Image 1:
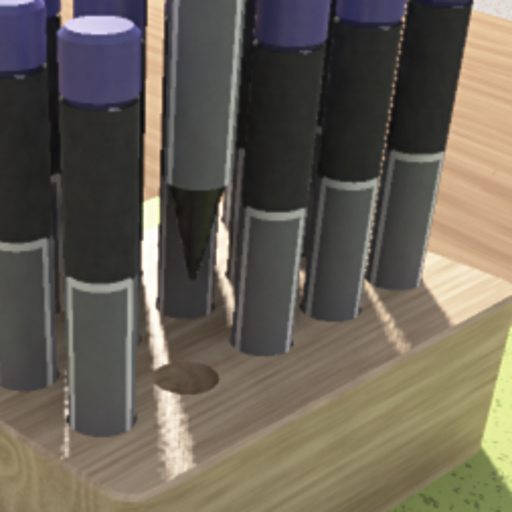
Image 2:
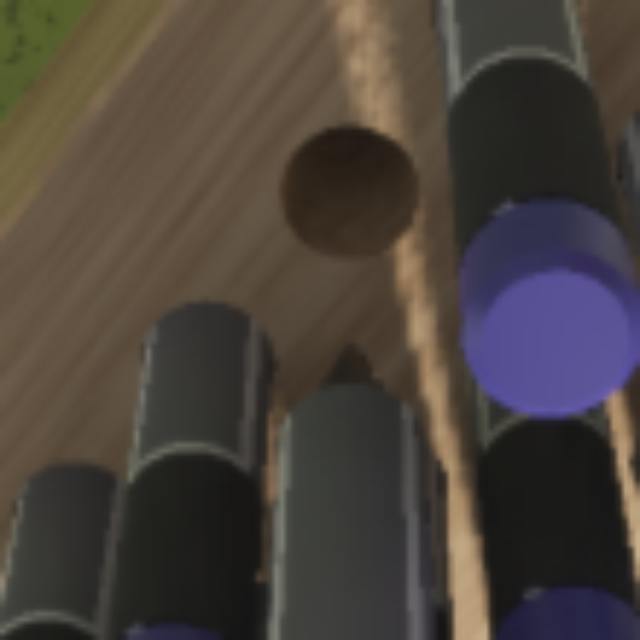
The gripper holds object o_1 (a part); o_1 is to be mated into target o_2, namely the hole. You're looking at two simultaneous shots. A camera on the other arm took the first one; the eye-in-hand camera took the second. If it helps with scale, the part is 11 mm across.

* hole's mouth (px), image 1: [185, 377]
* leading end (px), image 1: [192, 278]
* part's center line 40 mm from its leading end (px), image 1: [206, 20]
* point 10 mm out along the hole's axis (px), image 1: [188, 324]
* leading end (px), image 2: [351, 348]
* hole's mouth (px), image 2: [350, 193]
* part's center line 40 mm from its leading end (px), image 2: [350, 614]
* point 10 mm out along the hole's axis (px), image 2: [350, 243]
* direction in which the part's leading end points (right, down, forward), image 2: [0.00, -0.61, 0.79]
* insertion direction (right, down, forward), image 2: [0.00, -0.61, 0.79]
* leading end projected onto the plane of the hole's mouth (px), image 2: [351, 268]
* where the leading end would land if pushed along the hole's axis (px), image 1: [188, 359]

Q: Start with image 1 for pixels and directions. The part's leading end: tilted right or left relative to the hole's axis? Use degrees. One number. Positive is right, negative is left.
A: 0

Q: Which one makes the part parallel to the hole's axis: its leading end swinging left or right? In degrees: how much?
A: 0 deg

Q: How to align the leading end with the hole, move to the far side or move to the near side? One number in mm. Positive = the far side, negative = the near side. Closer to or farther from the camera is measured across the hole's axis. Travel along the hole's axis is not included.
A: -7
